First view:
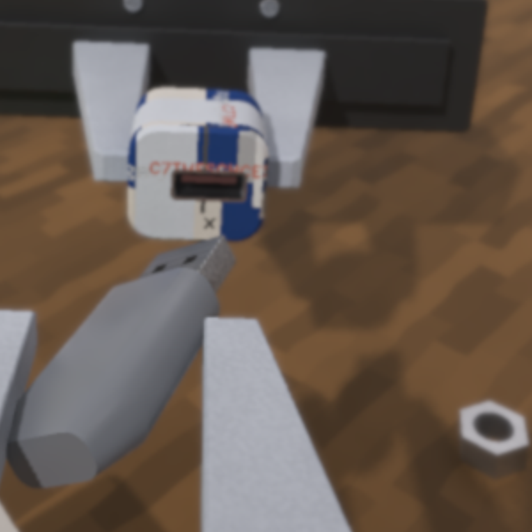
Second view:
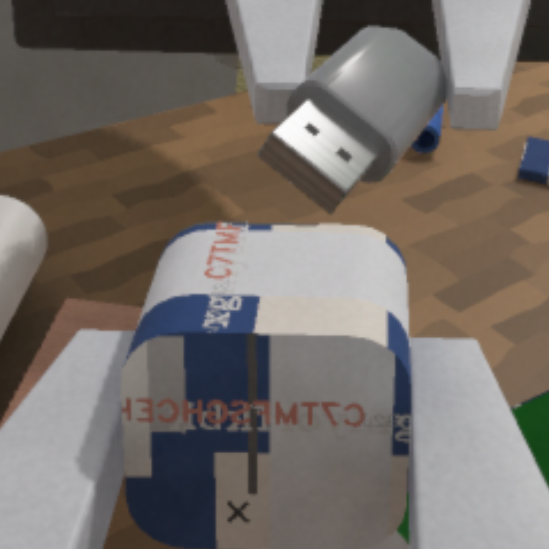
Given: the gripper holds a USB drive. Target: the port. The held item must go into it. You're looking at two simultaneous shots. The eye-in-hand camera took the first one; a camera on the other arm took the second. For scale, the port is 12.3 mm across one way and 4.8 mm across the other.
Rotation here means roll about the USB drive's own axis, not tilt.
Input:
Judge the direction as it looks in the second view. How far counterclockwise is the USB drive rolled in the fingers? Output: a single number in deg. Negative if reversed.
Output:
-30
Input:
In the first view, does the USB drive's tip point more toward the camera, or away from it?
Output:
Away
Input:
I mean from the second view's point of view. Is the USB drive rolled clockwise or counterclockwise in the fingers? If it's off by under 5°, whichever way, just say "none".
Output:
Clockwise
